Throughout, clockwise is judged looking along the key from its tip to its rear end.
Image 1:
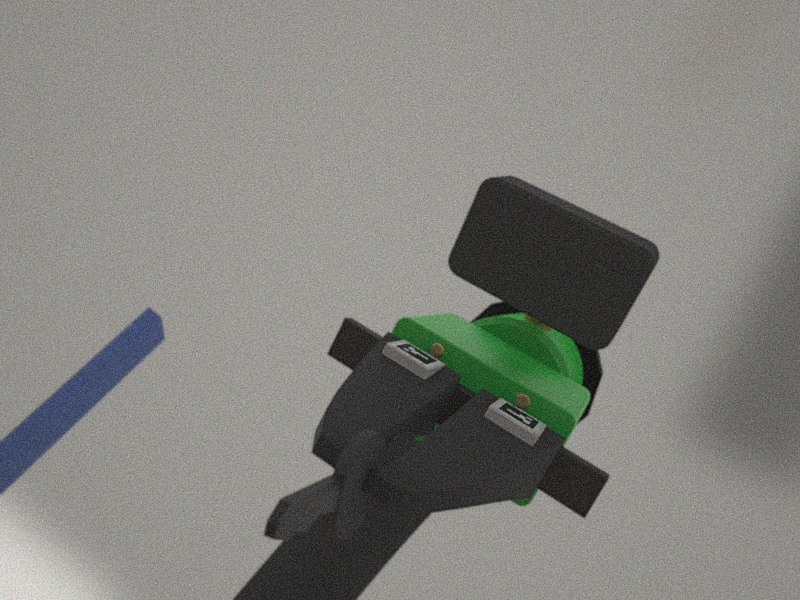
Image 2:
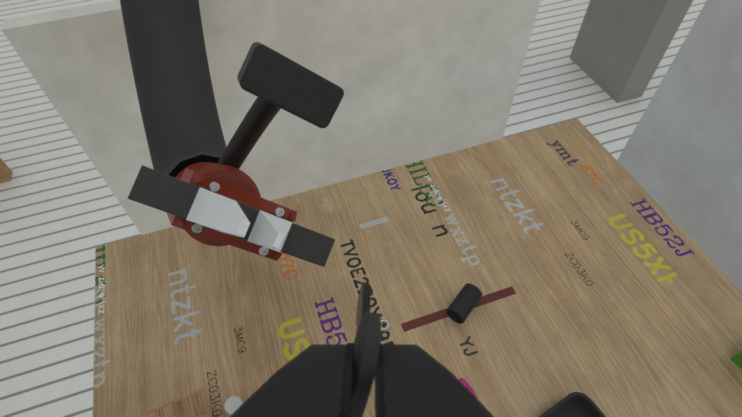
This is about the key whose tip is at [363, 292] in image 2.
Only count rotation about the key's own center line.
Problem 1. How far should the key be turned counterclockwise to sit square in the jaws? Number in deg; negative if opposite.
-14.9
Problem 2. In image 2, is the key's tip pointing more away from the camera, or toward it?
away
